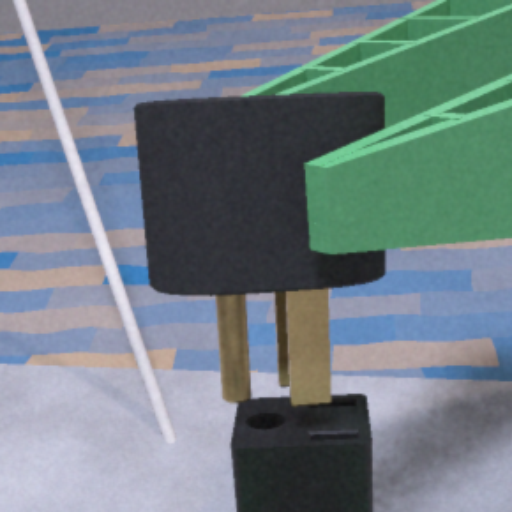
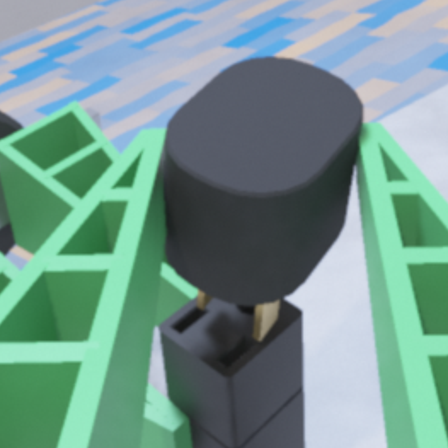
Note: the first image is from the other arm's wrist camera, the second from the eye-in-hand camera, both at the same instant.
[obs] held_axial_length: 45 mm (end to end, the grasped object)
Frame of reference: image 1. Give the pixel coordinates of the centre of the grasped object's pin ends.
[272, 397]
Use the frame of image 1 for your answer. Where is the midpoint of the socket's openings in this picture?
[301, 419]
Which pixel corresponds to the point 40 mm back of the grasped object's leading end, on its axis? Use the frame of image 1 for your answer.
[260, 137]
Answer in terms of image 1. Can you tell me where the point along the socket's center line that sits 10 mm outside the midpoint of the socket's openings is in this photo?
[298, 362]
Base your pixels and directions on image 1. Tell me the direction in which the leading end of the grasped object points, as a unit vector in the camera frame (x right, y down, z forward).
[0.04, 0.94, 0.33]
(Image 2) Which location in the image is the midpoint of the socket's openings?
[231, 319]
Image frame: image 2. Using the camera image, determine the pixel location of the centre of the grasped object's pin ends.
[250, 296]
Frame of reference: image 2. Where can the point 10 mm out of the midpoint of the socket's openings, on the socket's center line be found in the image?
[228, 281]
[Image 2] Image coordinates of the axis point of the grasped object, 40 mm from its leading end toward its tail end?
[264, 142]
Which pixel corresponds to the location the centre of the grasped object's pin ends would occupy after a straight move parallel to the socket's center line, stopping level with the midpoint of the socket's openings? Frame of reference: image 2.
[251, 309]
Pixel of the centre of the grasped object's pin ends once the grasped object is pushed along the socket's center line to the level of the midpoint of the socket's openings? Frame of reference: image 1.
[274, 417]
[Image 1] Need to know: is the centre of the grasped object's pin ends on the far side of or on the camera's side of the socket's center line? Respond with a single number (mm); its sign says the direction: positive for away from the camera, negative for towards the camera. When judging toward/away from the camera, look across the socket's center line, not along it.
1.4
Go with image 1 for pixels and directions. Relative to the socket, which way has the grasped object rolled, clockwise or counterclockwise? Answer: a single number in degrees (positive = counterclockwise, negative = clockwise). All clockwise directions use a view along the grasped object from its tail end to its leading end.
11
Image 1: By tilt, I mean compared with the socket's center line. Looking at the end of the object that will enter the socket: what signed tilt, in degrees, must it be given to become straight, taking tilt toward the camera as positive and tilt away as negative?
-8°
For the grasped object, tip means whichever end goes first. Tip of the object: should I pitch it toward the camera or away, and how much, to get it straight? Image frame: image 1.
Away, 8°
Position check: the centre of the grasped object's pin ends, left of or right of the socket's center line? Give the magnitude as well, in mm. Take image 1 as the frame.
Left, 4.5 mm
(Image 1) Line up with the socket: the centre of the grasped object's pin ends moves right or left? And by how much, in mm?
Right, 4.5 mm
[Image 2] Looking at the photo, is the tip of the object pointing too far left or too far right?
It's pointing too far left.
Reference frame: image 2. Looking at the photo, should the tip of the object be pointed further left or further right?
It should be pointed further right.
